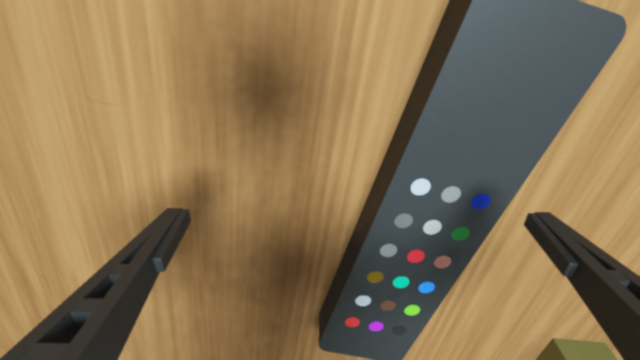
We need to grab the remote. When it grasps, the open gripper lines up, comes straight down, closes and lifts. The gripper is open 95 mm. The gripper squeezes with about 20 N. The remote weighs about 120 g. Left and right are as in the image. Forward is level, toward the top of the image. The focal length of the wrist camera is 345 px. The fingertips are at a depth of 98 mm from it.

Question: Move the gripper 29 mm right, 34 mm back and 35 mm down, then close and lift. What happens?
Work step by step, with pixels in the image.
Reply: Open fingertips: [301, 228] and [528, 231]
Their height above the table: 11 mm
Way in: clear.
The fingers overlap it by 8 mm from their tips.
Width at the pads: 47 mm
Once gripped, the pads press on it about 15° from head-on.
Weight: about 120 g
Center of mass: [422, 220], 4 mm horizontally from the middle of where it's gripped
The pads can hold that.
Answer: It's held firmly, and lifts cleanly.

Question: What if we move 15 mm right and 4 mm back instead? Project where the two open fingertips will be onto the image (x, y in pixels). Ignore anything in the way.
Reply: [243, 226] and [570, 229]

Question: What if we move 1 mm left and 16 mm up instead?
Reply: [166, 254] and [555, 259]

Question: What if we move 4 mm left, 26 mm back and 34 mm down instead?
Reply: [220, 213] and [454, 216]

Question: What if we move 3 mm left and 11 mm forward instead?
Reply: [173, 181] and [528, 185]

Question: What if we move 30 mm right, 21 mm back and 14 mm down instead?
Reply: [300, 239] and [572, 242]

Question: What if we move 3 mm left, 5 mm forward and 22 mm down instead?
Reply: [200, 162] and [486, 165]

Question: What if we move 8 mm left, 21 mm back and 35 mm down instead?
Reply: [210, 202] and [446, 205]
